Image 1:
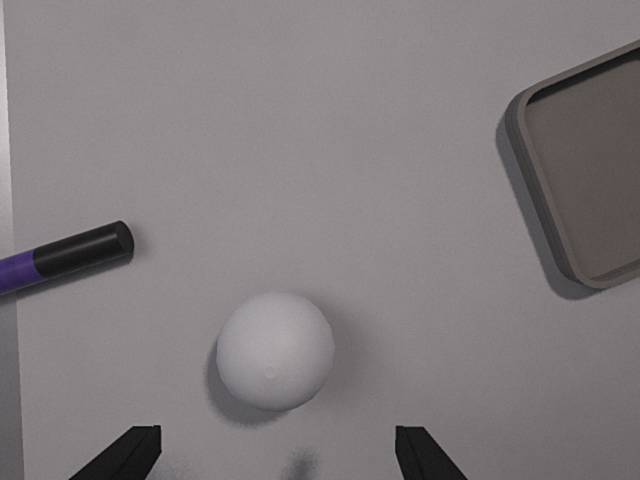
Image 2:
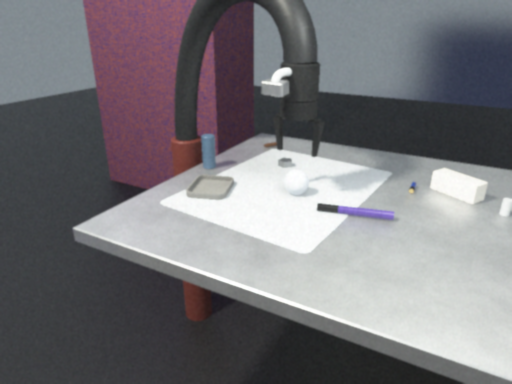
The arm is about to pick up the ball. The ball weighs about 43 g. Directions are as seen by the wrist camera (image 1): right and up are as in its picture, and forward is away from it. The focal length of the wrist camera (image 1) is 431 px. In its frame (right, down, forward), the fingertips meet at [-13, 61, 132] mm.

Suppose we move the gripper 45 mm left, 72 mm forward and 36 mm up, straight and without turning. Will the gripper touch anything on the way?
Yes.

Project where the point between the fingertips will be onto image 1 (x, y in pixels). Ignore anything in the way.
[198, 292]

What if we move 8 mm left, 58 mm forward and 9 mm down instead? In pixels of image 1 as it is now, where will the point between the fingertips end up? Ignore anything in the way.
[273, 398]

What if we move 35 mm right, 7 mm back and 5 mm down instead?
[397, 468]

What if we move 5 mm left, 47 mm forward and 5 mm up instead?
[277, 372]
